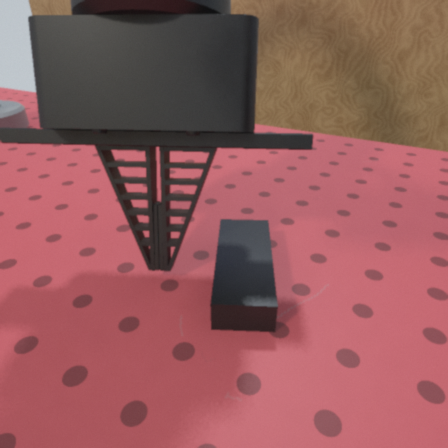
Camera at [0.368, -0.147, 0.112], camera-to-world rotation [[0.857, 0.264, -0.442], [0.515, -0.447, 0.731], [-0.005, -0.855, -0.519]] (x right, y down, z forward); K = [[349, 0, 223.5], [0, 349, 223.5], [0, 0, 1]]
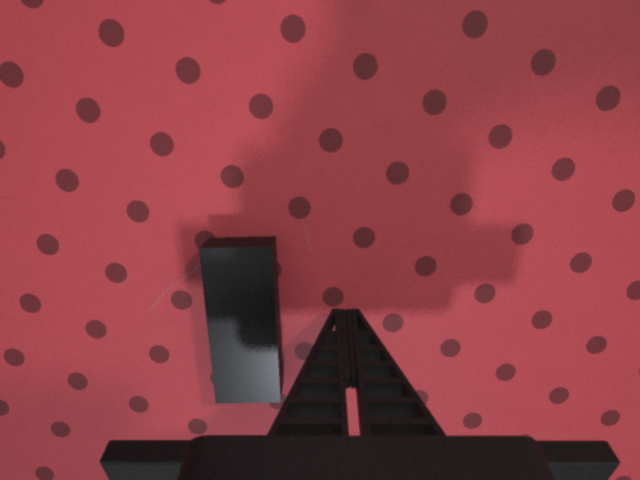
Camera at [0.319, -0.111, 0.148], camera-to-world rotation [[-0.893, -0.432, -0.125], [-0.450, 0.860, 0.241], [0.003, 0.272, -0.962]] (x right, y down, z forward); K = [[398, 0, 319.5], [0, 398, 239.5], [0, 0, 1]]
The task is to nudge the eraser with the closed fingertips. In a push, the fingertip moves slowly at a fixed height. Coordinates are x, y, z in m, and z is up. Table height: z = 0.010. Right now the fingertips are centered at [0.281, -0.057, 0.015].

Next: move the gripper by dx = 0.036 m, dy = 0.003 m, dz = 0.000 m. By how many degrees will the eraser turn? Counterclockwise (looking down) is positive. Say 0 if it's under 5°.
28

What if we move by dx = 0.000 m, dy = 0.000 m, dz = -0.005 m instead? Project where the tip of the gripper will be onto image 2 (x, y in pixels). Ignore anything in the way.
[344, 308]

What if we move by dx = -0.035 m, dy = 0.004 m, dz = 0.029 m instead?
[445, 415]

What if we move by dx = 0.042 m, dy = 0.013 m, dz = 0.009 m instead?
[217, 307]
